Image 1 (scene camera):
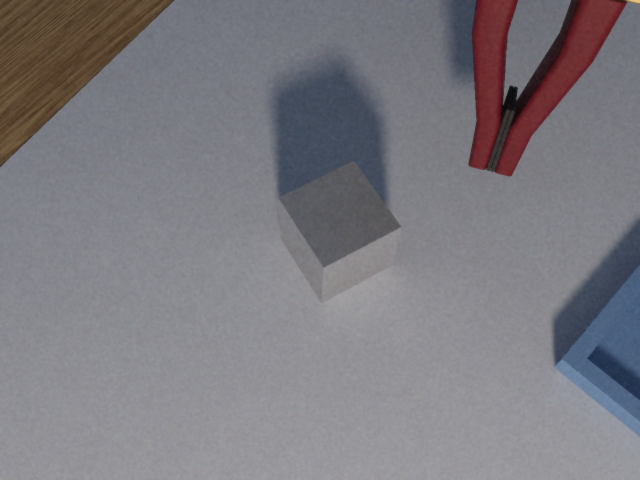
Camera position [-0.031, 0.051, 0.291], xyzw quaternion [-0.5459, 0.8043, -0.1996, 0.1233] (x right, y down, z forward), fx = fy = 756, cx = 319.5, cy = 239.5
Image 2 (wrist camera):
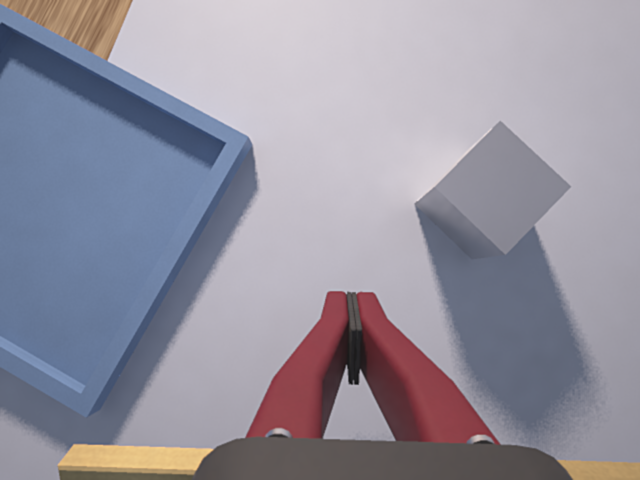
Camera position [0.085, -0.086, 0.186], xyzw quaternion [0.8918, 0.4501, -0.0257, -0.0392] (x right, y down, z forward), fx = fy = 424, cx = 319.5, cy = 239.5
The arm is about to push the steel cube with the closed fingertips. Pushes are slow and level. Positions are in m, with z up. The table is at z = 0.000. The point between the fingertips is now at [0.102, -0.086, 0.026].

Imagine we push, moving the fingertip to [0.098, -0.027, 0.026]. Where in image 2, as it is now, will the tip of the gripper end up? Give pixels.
[468, 212]

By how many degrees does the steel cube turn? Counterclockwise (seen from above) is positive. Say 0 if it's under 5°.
0
